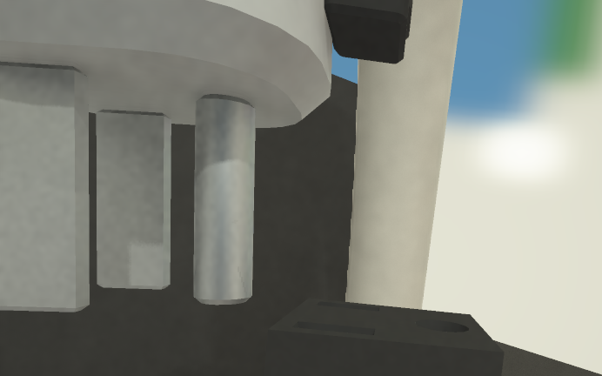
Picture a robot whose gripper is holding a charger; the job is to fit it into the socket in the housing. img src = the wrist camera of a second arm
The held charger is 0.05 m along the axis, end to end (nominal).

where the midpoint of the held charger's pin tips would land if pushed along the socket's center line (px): [153, 317]

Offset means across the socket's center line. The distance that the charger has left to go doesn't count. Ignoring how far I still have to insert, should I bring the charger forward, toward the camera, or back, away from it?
I should bring it back.

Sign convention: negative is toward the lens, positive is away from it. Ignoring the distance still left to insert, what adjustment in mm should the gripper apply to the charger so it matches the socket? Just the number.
4.4
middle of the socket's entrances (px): [389, 320]
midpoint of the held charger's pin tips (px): [154, 299]
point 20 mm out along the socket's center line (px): [408, 137]

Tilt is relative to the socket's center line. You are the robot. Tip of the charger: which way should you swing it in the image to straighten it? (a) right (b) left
b

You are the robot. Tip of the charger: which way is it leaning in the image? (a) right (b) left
a
